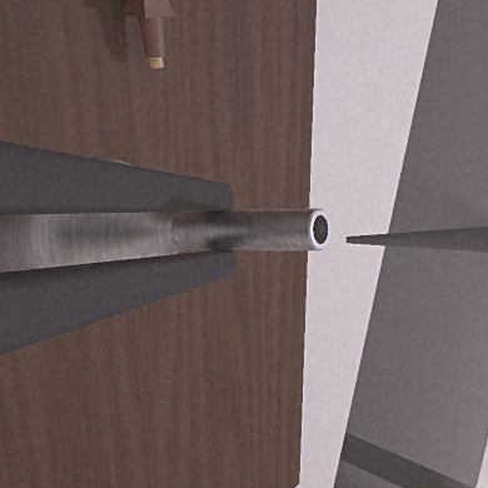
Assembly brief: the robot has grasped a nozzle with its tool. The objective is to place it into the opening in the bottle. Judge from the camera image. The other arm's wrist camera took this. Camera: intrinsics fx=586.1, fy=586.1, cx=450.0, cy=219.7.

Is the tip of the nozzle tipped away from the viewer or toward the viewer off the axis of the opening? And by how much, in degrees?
0 degrees
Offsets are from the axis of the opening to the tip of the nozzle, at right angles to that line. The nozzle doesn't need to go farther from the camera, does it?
Yes, it does.
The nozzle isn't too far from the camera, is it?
No, it isn't.
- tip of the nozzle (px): (347, 239)
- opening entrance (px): (320, 229)
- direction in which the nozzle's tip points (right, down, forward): [-0.95, 0.01, 0.30]
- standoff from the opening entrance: 0.0256 m
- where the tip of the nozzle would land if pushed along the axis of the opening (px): (225, 240)
